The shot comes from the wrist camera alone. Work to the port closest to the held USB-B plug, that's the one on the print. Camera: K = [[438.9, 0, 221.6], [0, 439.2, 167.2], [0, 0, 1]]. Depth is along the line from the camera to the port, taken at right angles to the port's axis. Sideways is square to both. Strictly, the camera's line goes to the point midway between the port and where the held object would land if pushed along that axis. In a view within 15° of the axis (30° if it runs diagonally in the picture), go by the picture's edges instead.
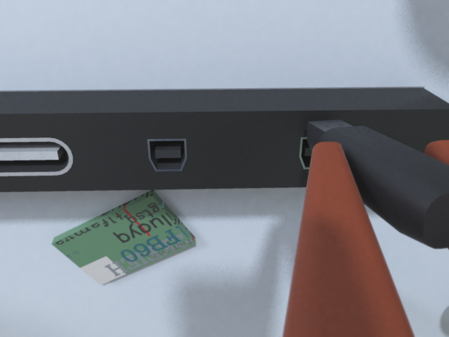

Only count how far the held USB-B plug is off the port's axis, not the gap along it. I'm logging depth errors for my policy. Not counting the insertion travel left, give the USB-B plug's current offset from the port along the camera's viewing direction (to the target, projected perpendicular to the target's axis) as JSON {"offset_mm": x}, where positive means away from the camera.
{"offset_mm": -5.3}
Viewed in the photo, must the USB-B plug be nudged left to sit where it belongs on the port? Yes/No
Yes
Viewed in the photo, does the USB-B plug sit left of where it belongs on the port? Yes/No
No
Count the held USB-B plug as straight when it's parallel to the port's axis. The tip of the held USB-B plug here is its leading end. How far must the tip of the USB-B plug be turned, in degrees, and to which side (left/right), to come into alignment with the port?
11 degrees, right
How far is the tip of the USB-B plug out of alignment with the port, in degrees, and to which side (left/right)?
11 degrees, left
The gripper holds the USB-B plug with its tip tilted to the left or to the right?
The tip is tilted to the left.
